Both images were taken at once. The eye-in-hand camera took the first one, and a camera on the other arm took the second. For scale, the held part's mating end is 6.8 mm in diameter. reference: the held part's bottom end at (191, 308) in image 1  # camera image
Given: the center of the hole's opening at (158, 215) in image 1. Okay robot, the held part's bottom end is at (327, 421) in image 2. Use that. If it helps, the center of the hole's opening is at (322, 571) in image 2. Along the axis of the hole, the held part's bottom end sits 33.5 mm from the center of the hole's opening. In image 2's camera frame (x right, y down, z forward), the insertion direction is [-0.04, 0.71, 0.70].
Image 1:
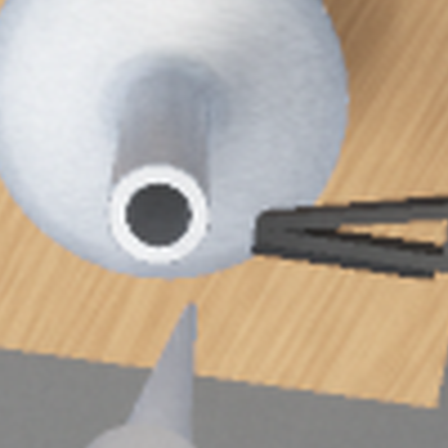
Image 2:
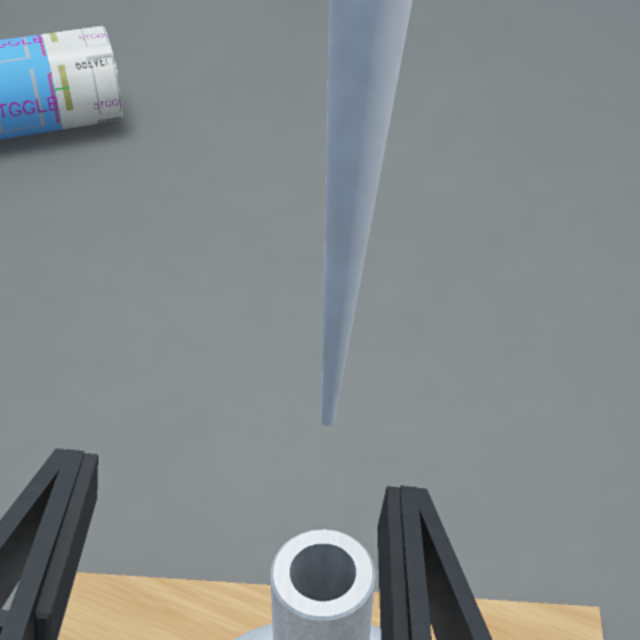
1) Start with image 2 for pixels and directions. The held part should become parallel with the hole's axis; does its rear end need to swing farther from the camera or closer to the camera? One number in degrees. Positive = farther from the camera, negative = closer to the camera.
-5

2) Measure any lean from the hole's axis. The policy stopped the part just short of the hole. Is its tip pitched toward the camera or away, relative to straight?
Its tip is pitched toward the camera.

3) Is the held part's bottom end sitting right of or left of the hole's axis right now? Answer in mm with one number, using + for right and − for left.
0.1

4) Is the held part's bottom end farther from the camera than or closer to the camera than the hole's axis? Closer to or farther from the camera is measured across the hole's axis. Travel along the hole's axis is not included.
Closer

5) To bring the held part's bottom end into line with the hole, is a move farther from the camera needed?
Yes

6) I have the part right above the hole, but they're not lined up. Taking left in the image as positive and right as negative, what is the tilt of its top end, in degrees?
-3°

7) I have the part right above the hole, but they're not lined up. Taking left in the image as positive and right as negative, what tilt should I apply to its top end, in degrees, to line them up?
3°
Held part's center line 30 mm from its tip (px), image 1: (166, 399)
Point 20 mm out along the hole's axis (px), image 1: (155, 266)
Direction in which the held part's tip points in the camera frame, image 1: [0.03, -0.35, 0.94]
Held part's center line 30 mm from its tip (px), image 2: (354, 157)
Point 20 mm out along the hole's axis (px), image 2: (325, 472)
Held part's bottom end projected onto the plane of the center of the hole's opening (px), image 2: (323, 601)
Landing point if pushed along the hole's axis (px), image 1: (191, 217)

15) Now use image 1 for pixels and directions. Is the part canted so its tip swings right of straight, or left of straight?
Right

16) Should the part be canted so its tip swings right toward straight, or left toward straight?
Left
